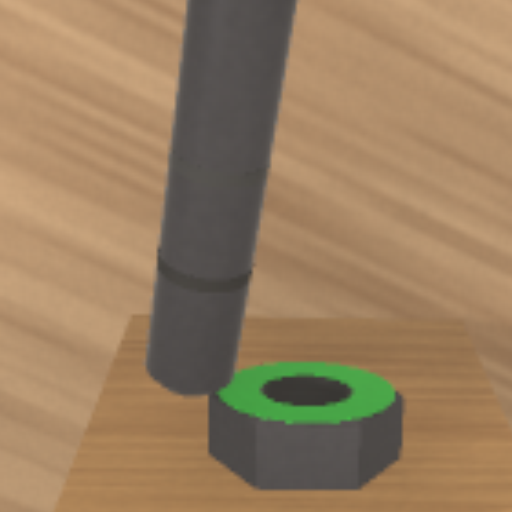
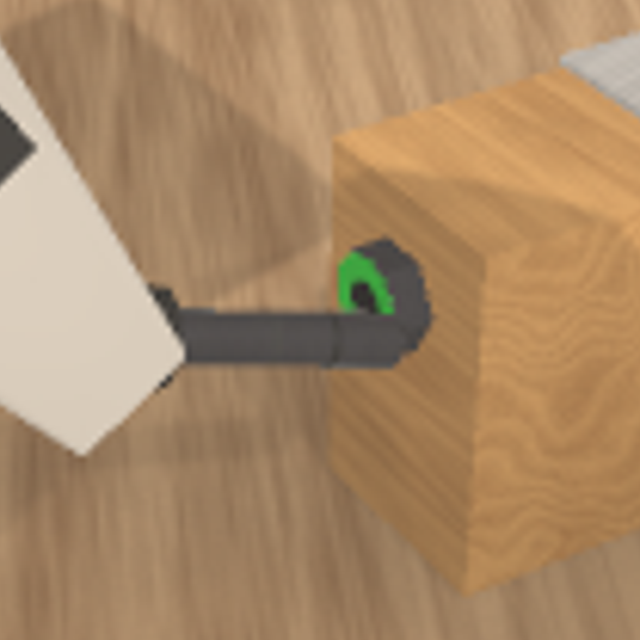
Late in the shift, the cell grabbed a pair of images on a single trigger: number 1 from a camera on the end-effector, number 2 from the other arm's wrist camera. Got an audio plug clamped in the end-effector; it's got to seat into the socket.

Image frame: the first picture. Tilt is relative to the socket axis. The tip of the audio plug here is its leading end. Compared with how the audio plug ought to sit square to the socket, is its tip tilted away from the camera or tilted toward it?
Away from the camera
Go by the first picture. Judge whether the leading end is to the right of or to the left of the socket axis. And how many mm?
8 mm left
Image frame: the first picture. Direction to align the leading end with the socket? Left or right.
right
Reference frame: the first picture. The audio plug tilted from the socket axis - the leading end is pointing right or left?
left
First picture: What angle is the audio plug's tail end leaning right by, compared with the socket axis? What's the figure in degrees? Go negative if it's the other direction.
+7.9
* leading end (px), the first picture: (188, 378)
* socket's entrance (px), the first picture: (306, 390)
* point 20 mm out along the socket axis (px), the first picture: (314, 102)
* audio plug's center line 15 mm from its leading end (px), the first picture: (215, 186)
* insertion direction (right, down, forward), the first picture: [-0.02, 0.93, 0.37]
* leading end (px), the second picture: (398, 340)
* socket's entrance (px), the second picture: (365, 305)
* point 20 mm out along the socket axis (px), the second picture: (218, 354)
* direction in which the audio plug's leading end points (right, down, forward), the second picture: [0.90, -0.05, 0.42]
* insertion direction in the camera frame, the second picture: [0.87, -0.34, 0.36]
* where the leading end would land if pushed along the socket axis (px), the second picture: (404, 338)
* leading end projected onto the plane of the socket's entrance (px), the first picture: (188, 389)
